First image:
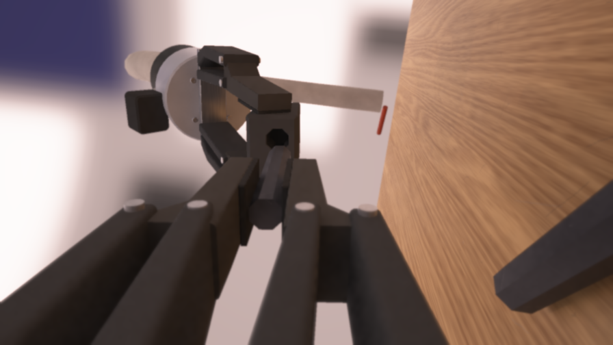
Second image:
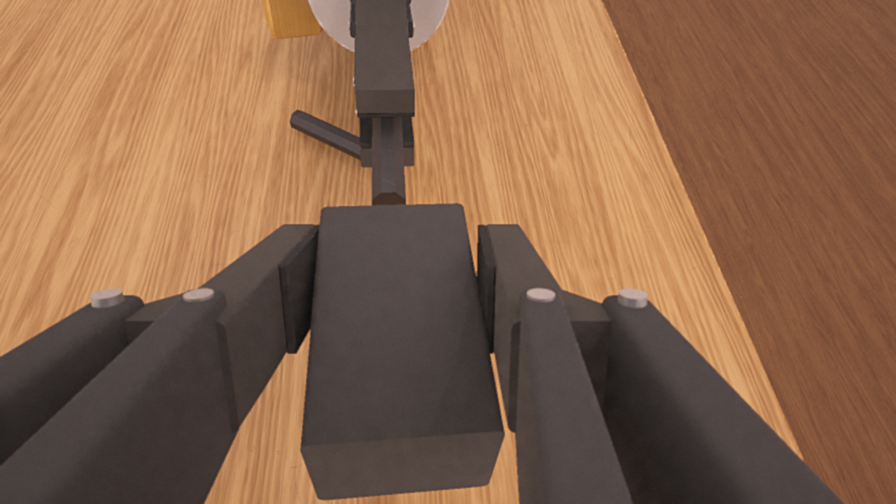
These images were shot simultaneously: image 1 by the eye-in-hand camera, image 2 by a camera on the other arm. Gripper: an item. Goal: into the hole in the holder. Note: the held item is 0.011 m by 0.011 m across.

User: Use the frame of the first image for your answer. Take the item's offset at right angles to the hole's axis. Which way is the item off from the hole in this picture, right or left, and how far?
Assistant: Right, 3 mm

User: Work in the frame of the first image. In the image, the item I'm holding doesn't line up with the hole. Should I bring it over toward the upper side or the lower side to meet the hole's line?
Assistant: upper

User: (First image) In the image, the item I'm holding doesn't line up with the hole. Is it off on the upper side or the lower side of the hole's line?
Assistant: lower
